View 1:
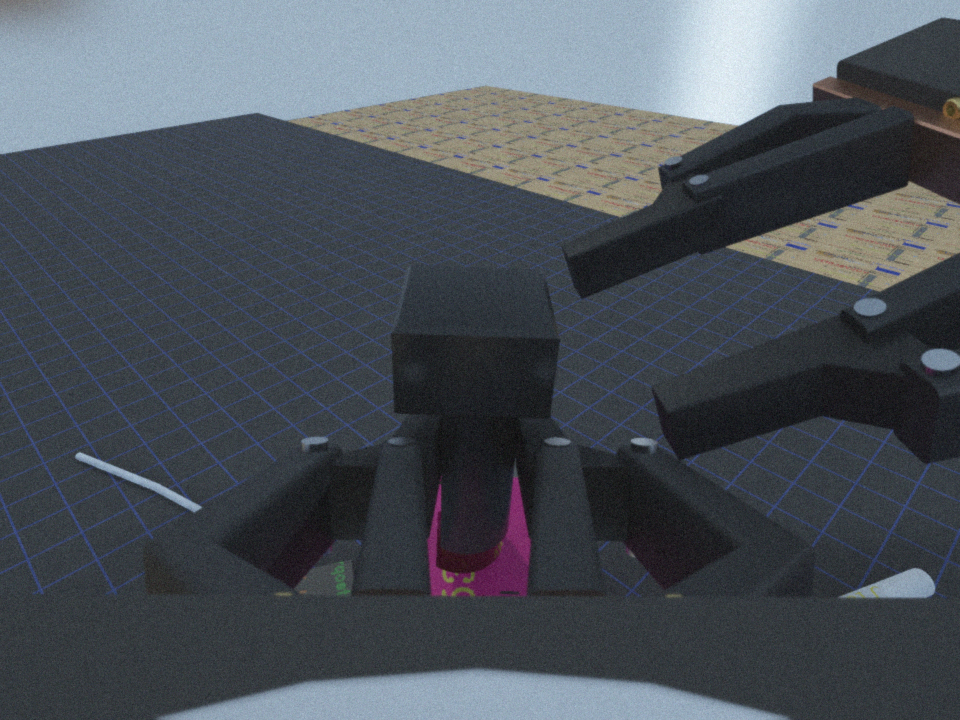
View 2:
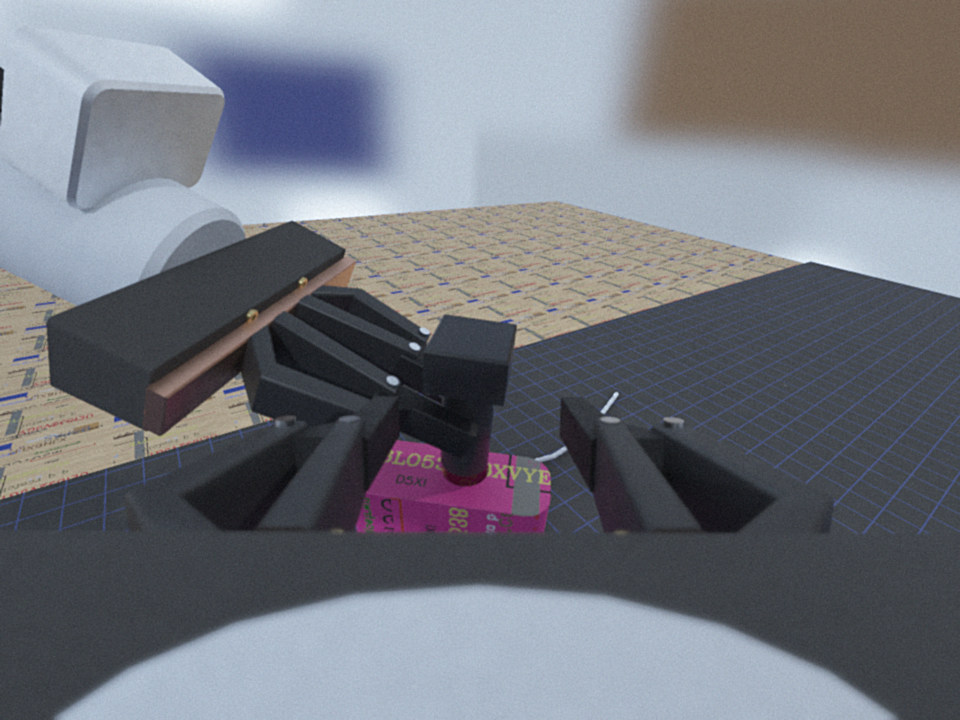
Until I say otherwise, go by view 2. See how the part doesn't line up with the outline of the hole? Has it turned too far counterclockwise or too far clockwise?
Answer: clockwise
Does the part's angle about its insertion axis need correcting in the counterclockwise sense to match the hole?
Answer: Yes.
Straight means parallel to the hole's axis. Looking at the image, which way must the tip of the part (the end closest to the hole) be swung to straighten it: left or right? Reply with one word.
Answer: right
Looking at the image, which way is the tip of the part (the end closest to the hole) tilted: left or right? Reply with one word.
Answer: left
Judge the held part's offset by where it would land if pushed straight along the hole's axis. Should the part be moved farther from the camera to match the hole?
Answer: Yes
